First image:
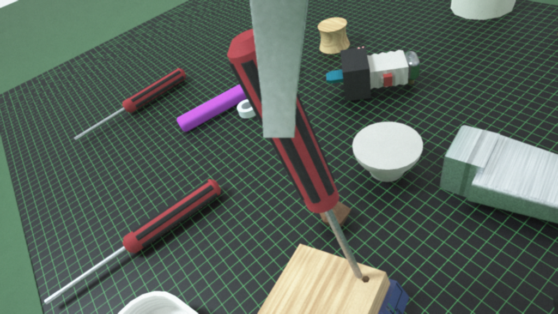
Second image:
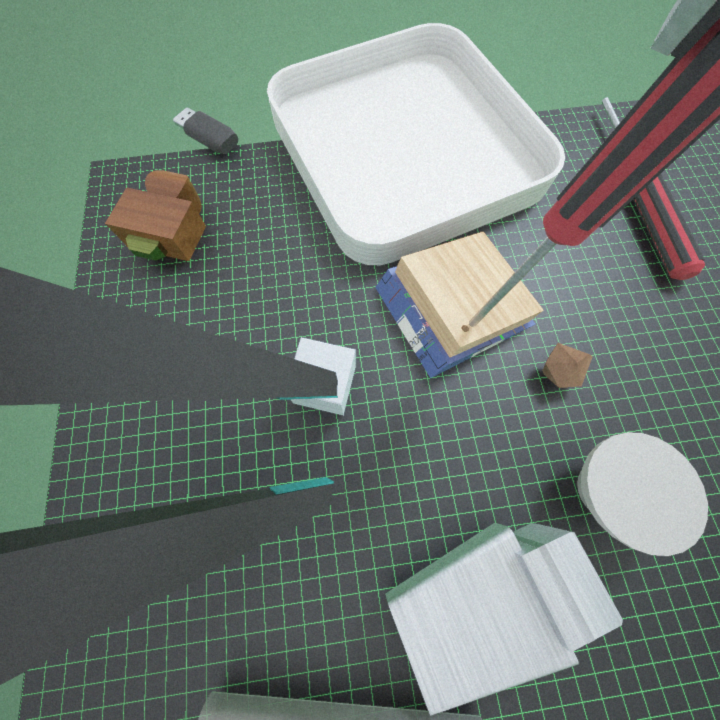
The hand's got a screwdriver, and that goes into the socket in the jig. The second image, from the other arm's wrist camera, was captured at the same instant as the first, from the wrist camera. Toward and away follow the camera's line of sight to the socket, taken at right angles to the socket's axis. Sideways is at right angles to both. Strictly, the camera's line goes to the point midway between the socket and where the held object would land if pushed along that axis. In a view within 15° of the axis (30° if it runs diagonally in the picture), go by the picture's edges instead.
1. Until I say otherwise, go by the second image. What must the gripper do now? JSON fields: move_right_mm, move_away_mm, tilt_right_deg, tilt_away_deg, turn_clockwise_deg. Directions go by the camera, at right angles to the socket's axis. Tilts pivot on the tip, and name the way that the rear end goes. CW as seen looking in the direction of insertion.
{"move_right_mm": -0.8, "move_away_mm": -3.1, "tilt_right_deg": 0, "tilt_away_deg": 0, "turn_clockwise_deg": 18}
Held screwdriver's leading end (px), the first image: [359, 275]
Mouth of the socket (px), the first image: [365, 279]
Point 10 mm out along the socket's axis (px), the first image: [360, 268]
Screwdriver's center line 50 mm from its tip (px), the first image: [330, 216]
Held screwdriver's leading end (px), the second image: [471, 324]
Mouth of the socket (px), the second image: [465, 328]
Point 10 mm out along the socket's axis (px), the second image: [475, 317]
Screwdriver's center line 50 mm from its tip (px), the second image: [540, 252]
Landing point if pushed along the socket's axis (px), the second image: [470, 325]
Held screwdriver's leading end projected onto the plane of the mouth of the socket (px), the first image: [359, 277]
